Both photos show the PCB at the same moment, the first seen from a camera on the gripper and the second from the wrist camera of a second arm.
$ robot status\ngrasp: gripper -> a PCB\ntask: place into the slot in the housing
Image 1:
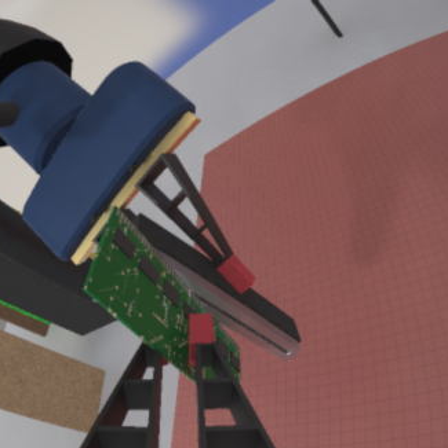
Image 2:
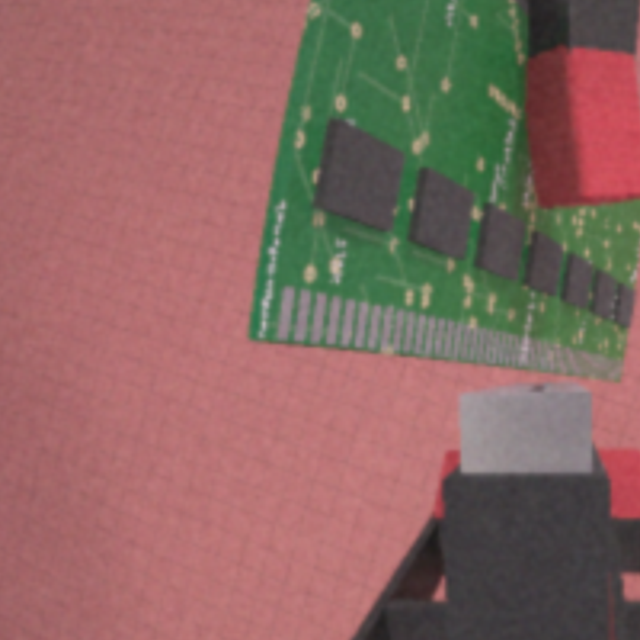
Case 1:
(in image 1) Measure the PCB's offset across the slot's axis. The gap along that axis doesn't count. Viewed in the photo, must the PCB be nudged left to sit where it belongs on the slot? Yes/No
No

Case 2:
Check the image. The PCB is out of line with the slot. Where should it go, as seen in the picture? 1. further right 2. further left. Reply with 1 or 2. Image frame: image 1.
1

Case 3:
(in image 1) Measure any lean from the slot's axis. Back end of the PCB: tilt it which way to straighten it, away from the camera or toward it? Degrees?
Toward the camera, 6°

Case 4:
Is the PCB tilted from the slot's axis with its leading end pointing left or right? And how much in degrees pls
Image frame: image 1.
7° right

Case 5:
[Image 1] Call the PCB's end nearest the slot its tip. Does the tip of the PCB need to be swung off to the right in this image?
No.

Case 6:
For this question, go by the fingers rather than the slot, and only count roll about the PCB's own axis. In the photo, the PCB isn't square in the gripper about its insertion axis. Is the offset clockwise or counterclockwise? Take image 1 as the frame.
Counterclockwise

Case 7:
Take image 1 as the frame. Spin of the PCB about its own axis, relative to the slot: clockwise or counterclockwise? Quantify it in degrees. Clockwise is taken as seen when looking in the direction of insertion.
18° clockwise

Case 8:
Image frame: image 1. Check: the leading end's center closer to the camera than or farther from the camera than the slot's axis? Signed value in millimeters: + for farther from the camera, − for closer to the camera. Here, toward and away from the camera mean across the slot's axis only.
-21

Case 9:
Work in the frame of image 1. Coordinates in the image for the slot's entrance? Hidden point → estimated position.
[226, 315]

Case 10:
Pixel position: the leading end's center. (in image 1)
[189, 290]

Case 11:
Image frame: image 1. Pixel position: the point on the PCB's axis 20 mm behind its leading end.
[186, 328]

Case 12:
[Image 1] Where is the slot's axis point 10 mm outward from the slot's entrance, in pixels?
[229, 330]

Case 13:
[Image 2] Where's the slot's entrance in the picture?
[542, 385]

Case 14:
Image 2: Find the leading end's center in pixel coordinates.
[518, 369]

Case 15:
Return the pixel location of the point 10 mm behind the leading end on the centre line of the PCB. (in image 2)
[530, 290]

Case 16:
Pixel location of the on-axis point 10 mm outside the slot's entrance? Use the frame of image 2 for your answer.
[541, 321]

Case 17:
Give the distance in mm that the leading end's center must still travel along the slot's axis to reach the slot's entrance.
2 mm

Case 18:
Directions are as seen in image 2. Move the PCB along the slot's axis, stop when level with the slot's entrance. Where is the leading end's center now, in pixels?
[518, 387]

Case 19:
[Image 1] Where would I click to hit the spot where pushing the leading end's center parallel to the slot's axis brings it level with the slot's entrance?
[188, 286]

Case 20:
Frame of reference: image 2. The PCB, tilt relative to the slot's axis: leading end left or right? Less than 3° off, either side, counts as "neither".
left

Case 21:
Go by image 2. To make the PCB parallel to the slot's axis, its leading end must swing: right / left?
right

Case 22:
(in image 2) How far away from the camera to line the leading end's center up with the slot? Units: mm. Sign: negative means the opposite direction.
+25

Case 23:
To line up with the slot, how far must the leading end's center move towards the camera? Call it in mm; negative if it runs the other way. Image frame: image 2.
-25
